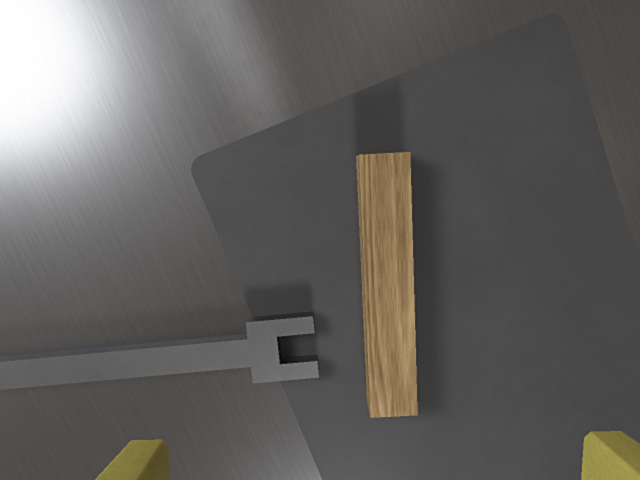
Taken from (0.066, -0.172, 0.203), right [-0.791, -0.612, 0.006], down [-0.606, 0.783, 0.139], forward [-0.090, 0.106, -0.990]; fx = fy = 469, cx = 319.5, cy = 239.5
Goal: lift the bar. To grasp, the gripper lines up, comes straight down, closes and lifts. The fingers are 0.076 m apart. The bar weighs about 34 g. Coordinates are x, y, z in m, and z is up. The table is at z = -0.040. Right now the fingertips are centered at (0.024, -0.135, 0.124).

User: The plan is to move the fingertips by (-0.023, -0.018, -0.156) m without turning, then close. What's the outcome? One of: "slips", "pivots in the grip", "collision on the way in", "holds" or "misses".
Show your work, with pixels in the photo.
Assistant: Open fingertips: (321, 281) and (469, 278)
Their height above the table: 0.007 m
Way in: clear.
The fingers overlap it by 0.011 m from their tips.
Width at the pads: 0.023 m
Once gripped, the pads press on it head-on.
Weight: about 34 g
Center of mass: (386, 285), 0.002 m horizontally from the middle of where it's gripped
The pads can hold that.
Answer: holds

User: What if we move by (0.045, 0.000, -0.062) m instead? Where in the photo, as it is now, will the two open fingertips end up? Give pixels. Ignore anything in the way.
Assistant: (111, 264) and (360, 260)

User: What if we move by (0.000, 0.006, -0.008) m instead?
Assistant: (163, 474) and (539, 467)

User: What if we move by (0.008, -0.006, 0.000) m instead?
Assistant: (149, 427) and (568, 419)

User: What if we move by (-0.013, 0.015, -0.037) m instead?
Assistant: (218, 455) and (501, 450)

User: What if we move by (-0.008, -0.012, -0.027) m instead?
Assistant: (260, 388) and (577, 382)

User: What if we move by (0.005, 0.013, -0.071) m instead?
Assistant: (202, 361) and (428, 357)
